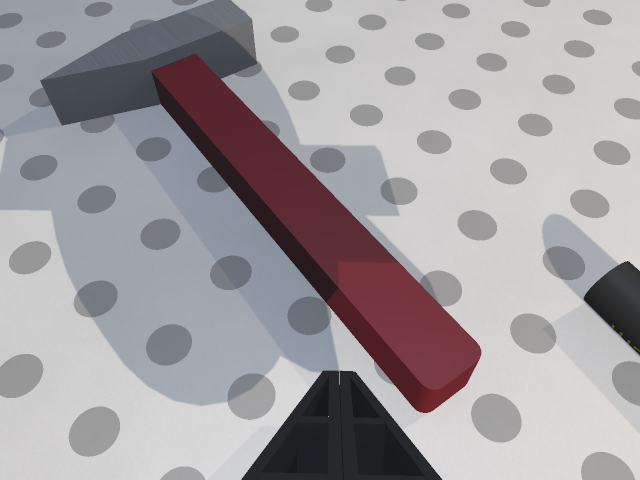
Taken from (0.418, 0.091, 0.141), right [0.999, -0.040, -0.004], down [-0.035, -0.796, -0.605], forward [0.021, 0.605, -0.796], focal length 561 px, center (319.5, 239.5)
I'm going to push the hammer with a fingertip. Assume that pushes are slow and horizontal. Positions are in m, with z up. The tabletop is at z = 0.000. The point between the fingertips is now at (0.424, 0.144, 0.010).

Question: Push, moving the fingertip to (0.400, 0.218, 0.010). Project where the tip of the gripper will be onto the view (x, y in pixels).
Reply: (248, 172)

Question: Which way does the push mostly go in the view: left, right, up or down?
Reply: up

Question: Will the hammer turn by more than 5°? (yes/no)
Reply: yes

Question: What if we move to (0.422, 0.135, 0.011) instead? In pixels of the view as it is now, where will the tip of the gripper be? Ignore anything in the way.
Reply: (329, 425)

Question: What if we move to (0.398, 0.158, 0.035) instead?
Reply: (220, 292)
